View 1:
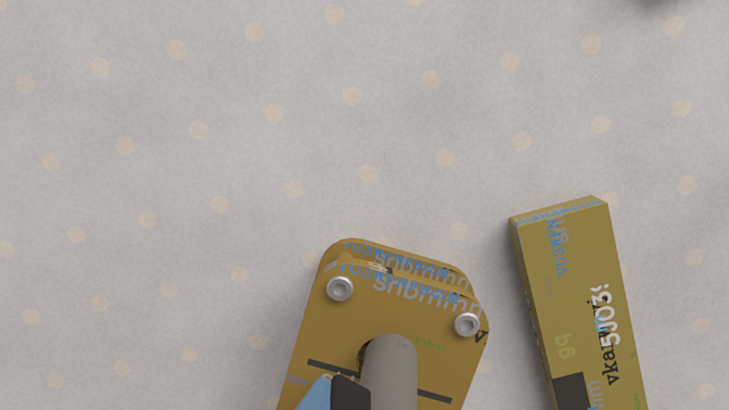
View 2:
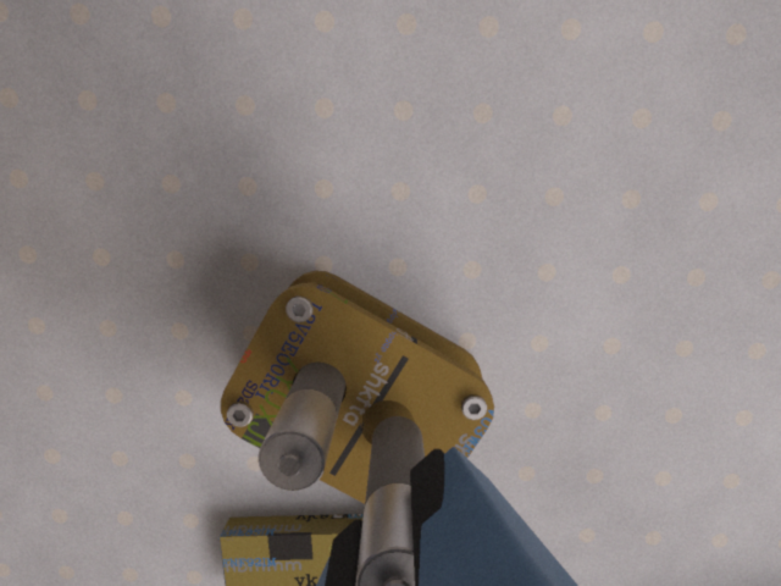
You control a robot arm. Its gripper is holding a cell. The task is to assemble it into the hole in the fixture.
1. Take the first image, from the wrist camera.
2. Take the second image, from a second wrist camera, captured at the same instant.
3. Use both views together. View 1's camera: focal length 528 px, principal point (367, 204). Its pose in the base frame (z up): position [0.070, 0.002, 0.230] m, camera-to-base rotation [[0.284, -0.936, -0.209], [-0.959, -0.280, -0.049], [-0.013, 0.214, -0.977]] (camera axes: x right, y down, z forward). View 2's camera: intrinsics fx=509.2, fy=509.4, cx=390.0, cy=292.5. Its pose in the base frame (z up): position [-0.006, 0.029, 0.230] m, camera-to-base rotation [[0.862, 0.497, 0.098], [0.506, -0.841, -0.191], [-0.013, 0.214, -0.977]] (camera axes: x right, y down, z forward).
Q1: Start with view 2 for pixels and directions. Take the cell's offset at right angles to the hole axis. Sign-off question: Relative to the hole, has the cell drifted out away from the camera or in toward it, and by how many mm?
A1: Out away from the camera, 2.0 mm
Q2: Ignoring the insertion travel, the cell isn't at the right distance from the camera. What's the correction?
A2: Bring it closer to the camera.
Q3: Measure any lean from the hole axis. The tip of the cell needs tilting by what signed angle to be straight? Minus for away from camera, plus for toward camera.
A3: +4.8°
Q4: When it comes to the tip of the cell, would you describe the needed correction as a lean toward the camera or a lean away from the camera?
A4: Toward
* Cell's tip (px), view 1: (391, 356)
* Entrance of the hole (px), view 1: (383, 361)
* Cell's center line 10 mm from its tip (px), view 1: (388, 383)
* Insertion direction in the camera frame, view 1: [0.01, -0.21, 0.98]
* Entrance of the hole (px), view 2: (387, 425)
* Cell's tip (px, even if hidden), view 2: (397, 439)
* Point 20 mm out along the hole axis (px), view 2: (385, 478)
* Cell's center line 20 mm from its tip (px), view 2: (397, 488)
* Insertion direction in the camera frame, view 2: [0.01, -0.21, 0.98]
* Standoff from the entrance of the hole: 2.2 mm
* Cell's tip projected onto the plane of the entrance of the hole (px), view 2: (397, 434)
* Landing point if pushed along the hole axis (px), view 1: (391, 350)
